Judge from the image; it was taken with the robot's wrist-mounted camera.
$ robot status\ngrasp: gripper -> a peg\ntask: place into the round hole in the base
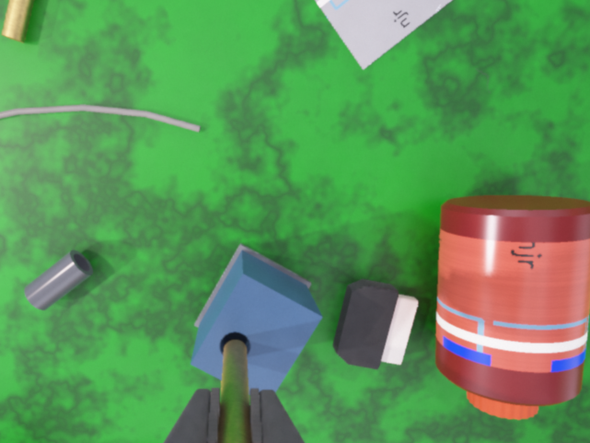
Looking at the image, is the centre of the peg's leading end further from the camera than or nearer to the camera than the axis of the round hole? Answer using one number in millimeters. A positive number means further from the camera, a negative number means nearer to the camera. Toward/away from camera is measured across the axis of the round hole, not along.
0.9

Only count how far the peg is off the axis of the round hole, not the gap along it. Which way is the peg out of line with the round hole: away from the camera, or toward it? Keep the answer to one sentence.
It is out of line away from the camera.

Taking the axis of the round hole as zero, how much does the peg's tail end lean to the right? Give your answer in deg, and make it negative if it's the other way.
0.1
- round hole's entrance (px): (235, 346)
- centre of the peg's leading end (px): (235, 350)
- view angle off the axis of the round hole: 24.3 degrees
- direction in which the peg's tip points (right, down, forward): [0.00, -0.19, 0.98]
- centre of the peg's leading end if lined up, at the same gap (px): (235, 348)
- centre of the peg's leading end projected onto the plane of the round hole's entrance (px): (235, 348)
